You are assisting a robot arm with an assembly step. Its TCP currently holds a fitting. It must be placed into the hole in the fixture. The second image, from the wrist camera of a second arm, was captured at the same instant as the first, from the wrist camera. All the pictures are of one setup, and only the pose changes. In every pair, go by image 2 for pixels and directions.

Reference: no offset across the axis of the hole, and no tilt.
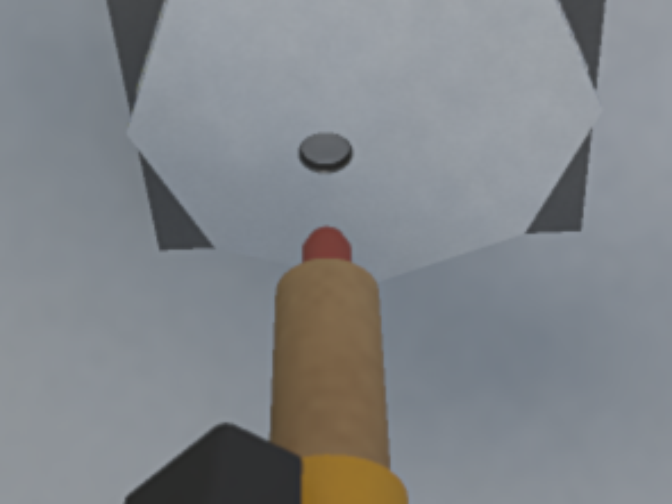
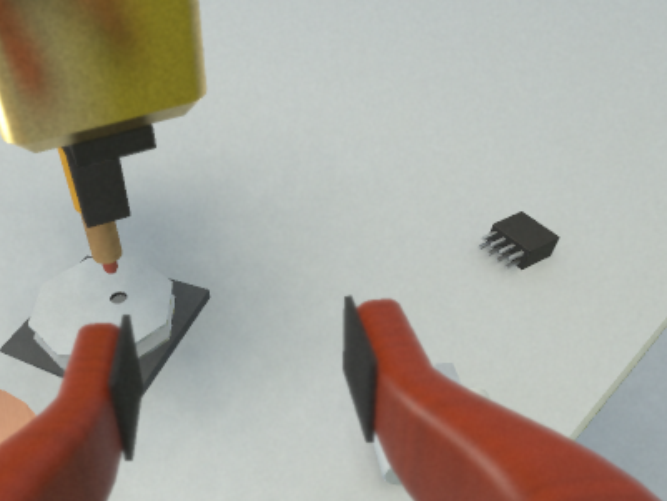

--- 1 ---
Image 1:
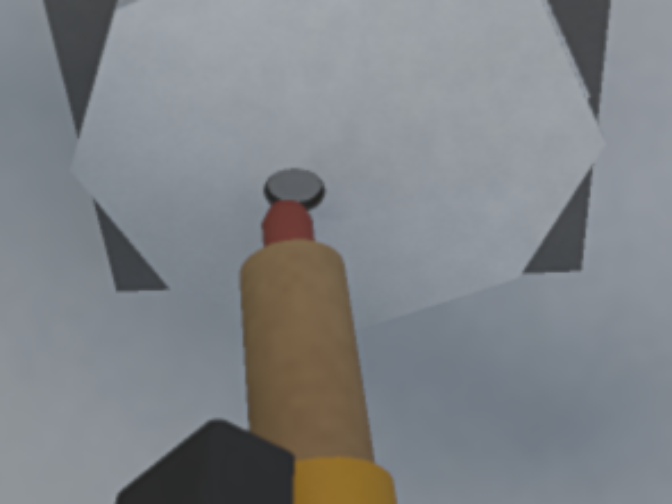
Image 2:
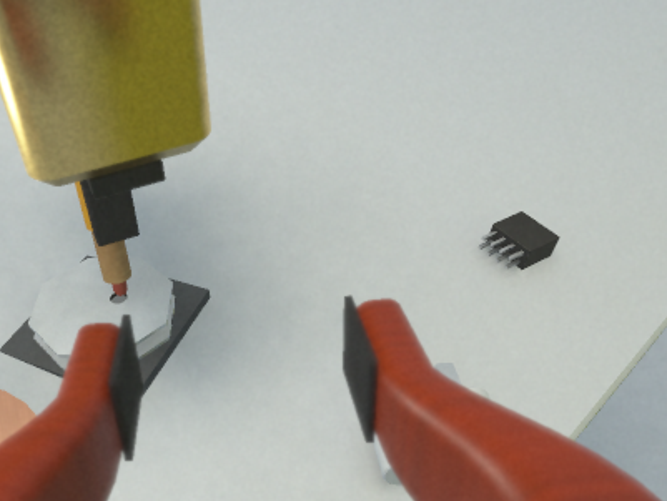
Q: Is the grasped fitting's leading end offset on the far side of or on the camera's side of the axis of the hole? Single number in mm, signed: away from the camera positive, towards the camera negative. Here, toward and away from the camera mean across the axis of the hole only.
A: 0
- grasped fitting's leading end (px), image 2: (121, 293)
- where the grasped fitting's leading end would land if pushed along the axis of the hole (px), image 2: (122, 296)

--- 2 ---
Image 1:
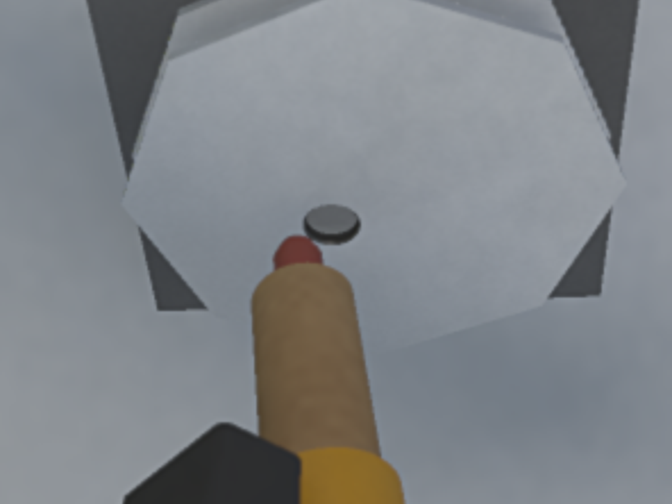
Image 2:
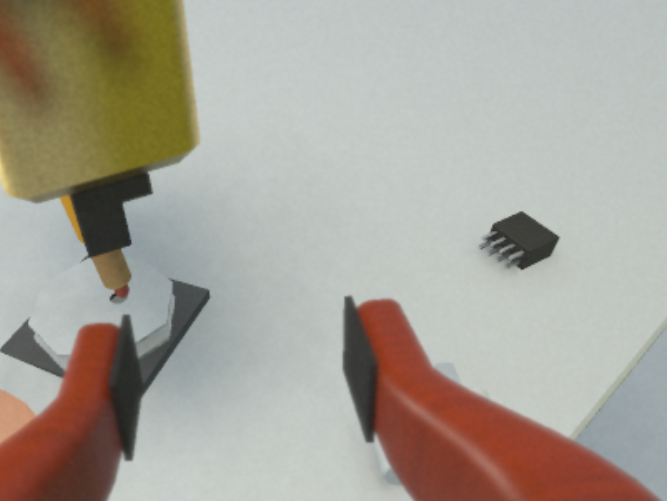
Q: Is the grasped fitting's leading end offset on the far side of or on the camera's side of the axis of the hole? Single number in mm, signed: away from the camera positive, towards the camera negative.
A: -4
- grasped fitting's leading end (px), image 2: (123, 294)
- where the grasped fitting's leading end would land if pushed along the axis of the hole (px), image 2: (125, 302)

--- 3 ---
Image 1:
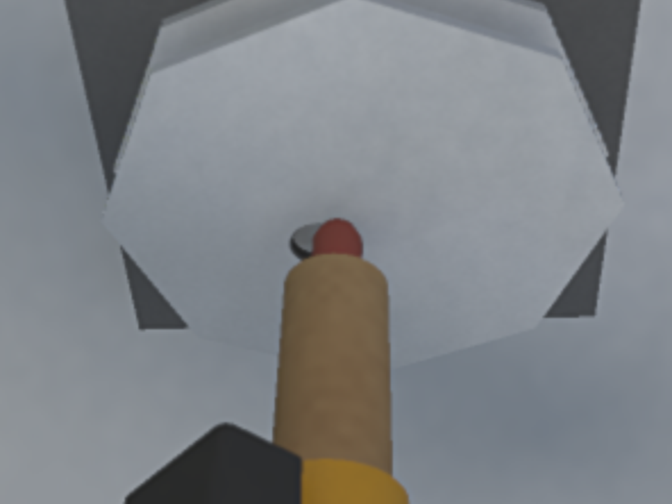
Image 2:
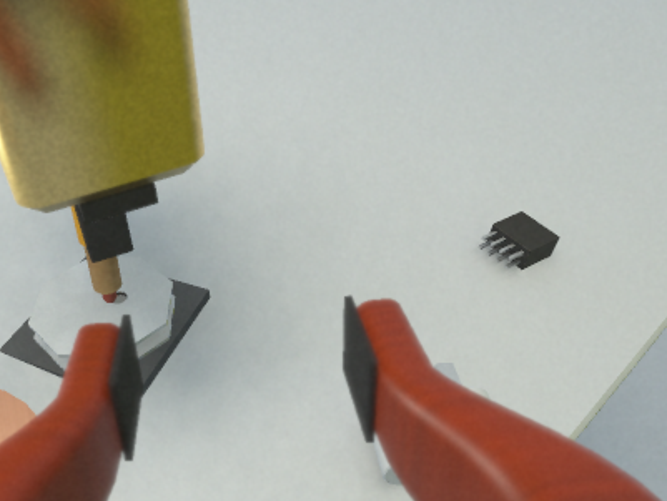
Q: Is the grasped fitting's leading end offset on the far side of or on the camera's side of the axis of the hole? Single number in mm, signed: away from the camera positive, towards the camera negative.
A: 0
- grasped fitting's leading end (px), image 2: (110, 299)
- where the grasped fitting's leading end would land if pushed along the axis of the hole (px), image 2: (110, 300)

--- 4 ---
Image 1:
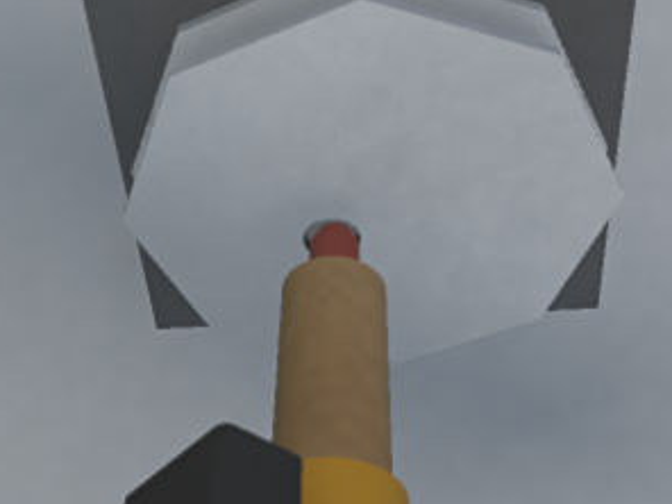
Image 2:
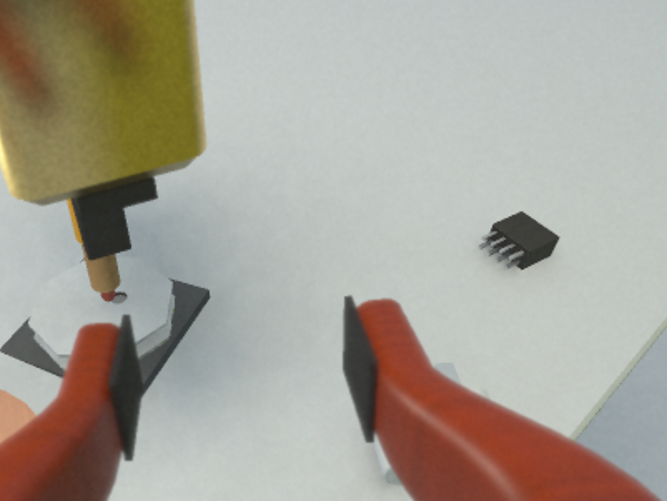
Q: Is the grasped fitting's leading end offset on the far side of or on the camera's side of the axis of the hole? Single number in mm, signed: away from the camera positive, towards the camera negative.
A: -3
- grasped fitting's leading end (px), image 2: (108, 298)
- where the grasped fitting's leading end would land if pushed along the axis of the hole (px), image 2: (110, 305)

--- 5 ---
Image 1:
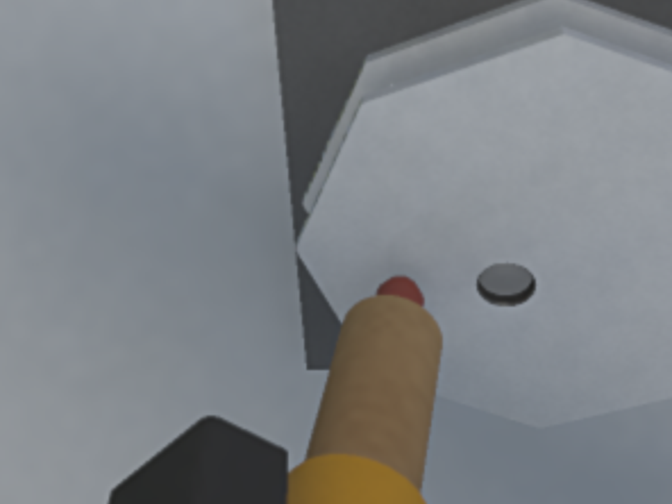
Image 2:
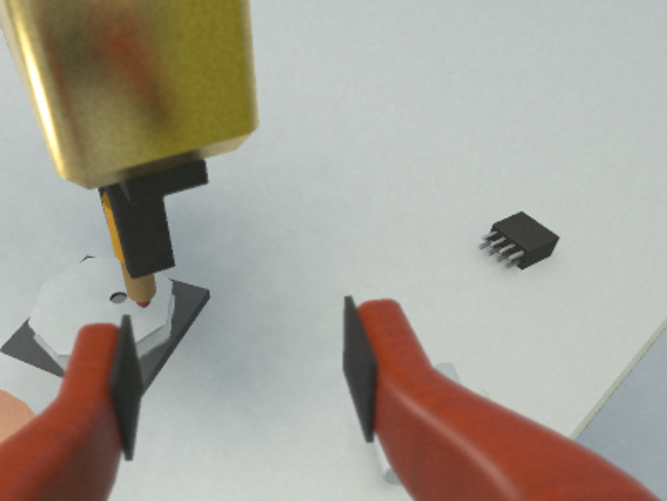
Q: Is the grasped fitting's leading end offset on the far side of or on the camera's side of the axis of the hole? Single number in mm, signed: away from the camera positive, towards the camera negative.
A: -8
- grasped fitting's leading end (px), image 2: (143, 303)
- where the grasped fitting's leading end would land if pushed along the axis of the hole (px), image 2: (144, 306)
